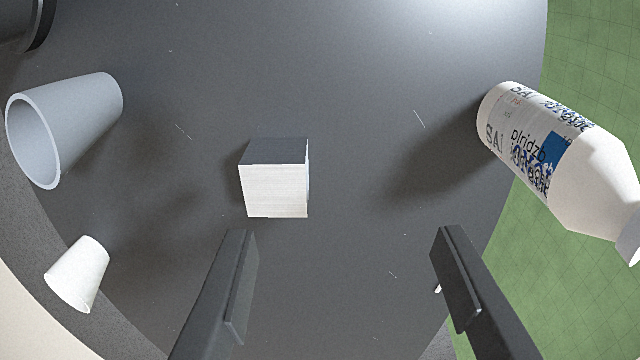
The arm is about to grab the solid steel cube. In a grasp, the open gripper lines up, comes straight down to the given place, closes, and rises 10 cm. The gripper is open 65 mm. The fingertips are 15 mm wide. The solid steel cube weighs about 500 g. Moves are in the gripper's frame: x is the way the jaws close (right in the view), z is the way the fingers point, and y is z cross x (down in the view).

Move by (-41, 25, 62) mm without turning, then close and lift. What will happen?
The fingers miss it, and close on air.

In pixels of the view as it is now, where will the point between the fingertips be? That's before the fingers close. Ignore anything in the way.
(268, 198)
